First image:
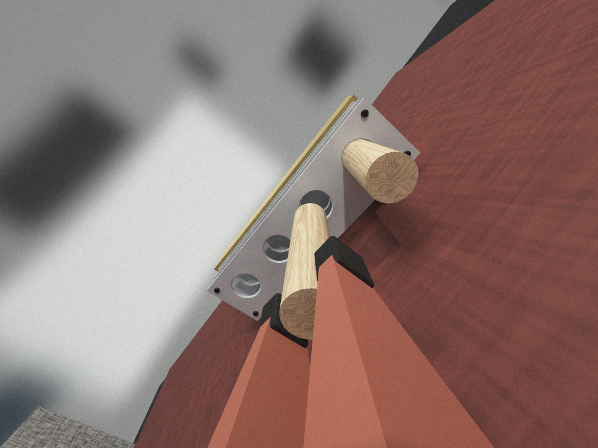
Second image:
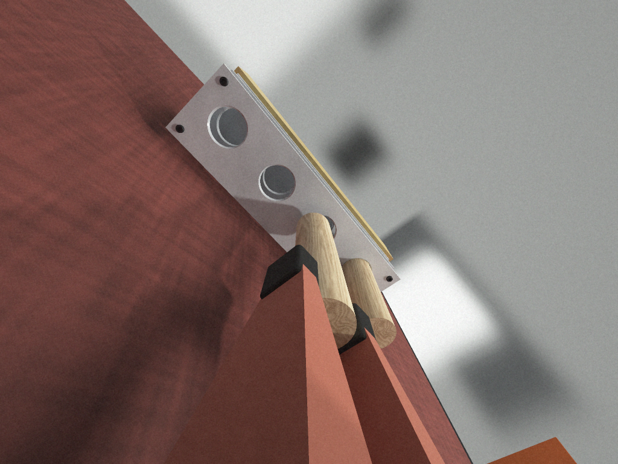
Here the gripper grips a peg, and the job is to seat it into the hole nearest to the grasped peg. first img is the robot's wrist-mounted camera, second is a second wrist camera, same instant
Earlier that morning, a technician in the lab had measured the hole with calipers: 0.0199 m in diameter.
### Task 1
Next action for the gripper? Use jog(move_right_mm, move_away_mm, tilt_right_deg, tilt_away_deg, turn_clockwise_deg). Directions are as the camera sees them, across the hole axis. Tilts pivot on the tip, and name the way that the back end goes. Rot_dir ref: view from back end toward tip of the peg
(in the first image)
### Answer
jog(4.6, -4.2, 2, 1, 0)
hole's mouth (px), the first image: [316, 206]
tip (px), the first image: [310, 218]
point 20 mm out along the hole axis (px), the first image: [318, 218]
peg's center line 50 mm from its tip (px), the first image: [310, 261]
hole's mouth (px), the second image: [319, 230]
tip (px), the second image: [313, 228]
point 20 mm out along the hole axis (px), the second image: [320, 245]
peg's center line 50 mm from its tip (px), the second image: [317, 271]
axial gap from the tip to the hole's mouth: 7.8 mm
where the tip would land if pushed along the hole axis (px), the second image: [312, 223]
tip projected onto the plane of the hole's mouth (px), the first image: [309, 214]
